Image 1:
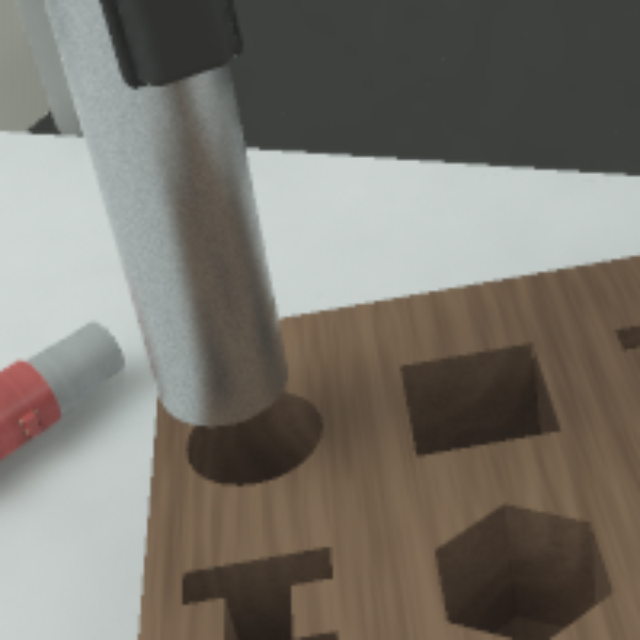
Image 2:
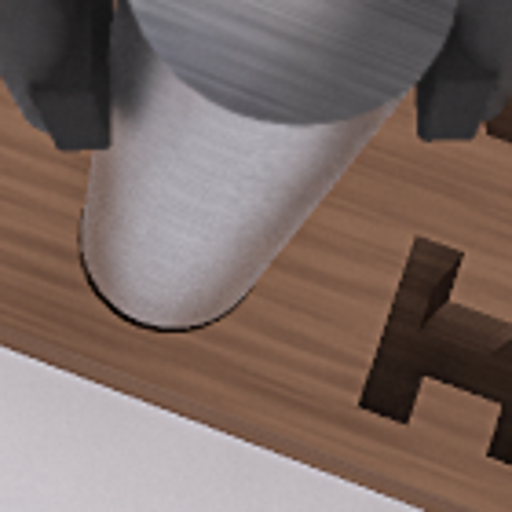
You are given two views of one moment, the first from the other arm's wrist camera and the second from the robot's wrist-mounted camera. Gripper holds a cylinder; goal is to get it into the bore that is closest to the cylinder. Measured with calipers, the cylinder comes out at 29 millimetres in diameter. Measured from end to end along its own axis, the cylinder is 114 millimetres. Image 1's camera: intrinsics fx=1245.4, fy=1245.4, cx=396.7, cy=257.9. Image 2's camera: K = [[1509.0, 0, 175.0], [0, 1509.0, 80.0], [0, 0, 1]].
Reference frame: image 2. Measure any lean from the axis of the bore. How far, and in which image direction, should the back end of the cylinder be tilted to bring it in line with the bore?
6° to the left
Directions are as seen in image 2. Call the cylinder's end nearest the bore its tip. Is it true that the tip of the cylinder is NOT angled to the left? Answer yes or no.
no
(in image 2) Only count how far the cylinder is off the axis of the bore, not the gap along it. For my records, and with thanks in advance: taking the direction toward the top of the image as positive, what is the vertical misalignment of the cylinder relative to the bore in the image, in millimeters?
-3.5 mm
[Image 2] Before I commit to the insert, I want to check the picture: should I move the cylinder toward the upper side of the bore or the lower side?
Move it toward the upper side in the picture.
